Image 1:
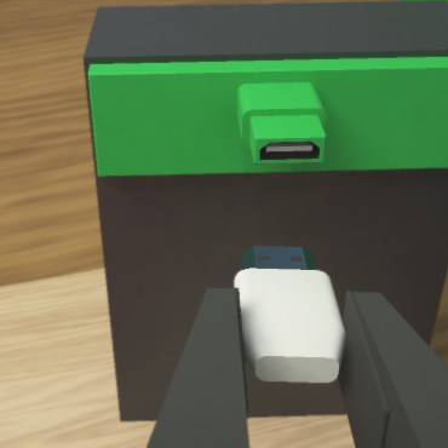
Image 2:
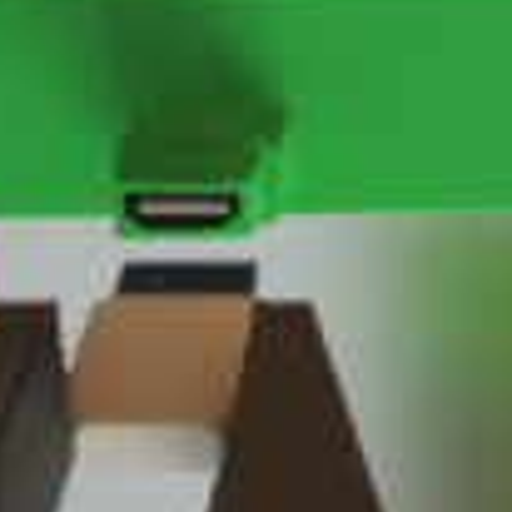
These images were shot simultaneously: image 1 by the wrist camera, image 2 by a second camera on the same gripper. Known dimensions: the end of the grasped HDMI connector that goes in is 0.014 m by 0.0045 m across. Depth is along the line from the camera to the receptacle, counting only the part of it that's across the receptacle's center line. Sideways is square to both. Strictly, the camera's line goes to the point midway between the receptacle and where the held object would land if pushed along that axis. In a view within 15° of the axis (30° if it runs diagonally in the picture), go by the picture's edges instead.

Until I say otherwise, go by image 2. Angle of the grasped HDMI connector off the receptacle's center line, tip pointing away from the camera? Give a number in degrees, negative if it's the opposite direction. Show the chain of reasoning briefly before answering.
Tip at [192, 278]
30 mm back along its center line: [148, 447]
If it were straight, that would be at [129, 409]
The difference has a component of 27.8 px away from the camera
At about 9.88 px/mm, that's 27.8 / 9.88 = 2.8 mm
Its back end leans asin(2.8 / 30) = 5° that way, so its tip points toward the camera
Final answer: -5
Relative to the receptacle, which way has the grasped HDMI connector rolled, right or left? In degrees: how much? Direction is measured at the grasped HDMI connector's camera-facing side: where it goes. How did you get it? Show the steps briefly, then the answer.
Across its tip, its midline runs from [126, 278] to [258, 278]
Matched to the receptacle, that would run from [126, 280] to [258, 276]
So it's rolled about 2° right
Final answer: 2° right
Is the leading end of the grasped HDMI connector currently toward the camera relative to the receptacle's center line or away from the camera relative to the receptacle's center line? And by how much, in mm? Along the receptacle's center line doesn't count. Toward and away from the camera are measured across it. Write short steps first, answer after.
Image 2: tip at [192, 278], receptacle at [182, 210]
Image 1: tip at [276, 255], receptacle at [289, 150]
Let g be the gap along the axis, d the offset away from image 2's camera, and s the offset to the right in image 2
s ≈ 4.6 mm
In image 2 it looks 5.8 mm out along the axis: 0.4 g + 0.92 d - 0.02 s = 5.8
In image 1 it looks 19.6 mm out along the axis: 0.57 g - 0.57 d - 0.59 s = 19.6
Solving: g = 31.7 mm, d = -7.4 mm
Final answer: 7.4 mm toward
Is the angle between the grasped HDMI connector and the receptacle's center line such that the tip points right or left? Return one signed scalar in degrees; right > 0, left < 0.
-6
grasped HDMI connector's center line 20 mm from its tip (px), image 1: [289, 324]
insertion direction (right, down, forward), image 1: [-0.03, -0.47, 0.88]
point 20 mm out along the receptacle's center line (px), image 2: [148, 272]
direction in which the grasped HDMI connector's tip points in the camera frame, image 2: [0.00, -0.45, 0.89]
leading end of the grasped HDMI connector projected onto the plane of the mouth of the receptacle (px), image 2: [240, 178]
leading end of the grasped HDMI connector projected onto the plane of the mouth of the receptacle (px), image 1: [258, 165]
